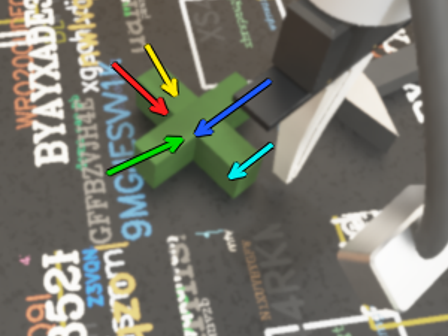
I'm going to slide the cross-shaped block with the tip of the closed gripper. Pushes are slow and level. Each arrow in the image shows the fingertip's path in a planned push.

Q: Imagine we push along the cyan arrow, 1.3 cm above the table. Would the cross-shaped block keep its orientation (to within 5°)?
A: No
